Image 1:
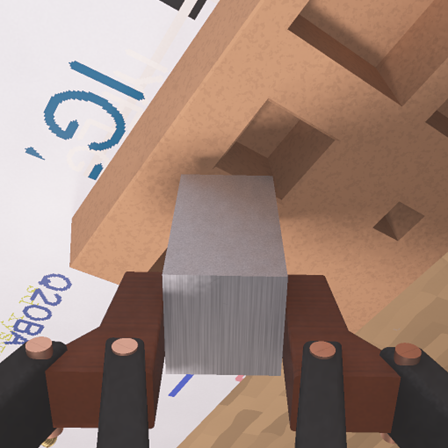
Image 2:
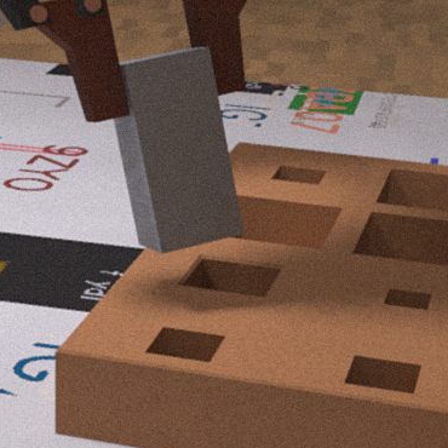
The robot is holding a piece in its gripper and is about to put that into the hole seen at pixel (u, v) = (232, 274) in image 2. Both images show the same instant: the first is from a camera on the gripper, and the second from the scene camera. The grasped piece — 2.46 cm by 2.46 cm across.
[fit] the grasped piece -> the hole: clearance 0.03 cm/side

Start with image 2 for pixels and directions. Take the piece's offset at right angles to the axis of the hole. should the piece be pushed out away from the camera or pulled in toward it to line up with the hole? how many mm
pushed out away from the camera, 13.8 mm
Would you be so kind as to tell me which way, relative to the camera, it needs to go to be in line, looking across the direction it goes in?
Away from the camera
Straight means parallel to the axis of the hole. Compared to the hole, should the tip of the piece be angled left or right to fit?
Left.
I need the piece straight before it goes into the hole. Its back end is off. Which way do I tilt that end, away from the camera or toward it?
Toward the camera.
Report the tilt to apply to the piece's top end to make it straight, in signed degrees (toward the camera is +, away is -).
+11°
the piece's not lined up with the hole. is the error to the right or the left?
to the left
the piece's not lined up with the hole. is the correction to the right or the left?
to the right
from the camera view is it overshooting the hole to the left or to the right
to the left
